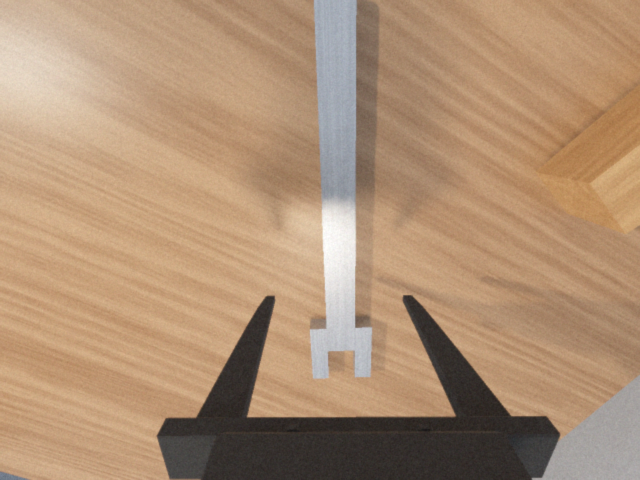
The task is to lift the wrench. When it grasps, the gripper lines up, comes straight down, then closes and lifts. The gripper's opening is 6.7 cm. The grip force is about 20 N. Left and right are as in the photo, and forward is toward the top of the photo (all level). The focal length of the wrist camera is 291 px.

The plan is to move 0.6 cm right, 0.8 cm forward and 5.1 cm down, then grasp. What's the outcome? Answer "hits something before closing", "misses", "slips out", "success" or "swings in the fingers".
success

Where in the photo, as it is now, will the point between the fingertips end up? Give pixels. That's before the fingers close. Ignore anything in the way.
(343, 246)

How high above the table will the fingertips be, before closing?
0.8 cm
